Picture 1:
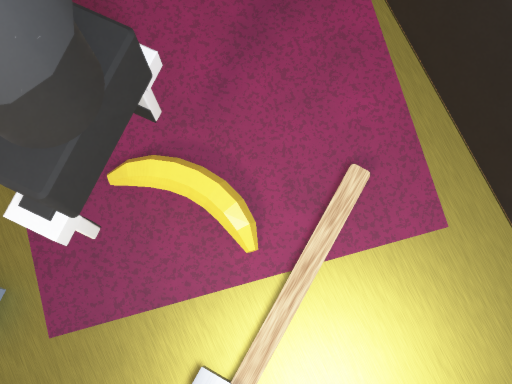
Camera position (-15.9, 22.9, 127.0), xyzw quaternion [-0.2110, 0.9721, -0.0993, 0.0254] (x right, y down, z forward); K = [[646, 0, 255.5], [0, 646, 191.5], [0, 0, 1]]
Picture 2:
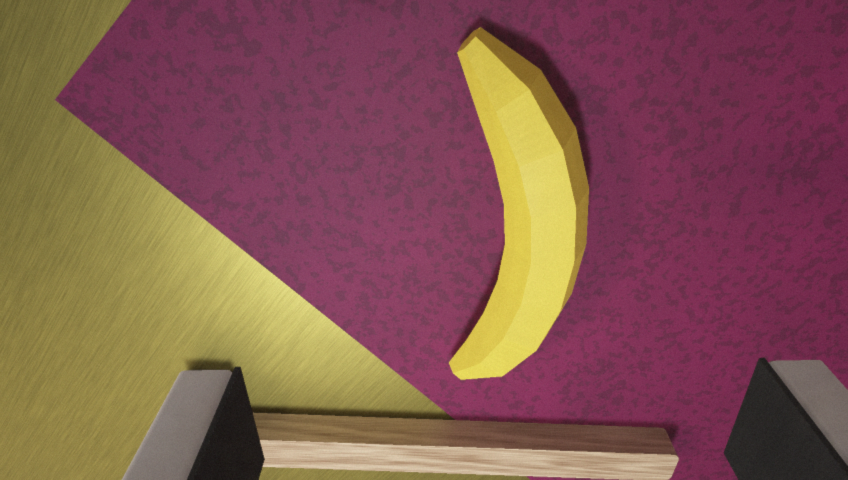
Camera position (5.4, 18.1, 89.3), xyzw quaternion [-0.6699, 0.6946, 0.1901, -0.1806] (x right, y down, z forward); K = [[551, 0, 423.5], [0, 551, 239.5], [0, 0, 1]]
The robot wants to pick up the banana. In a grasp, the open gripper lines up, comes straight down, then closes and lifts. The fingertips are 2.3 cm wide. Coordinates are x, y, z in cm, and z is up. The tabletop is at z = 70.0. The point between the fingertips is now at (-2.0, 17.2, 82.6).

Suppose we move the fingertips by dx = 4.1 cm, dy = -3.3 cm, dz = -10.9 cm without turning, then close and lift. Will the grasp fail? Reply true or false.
true
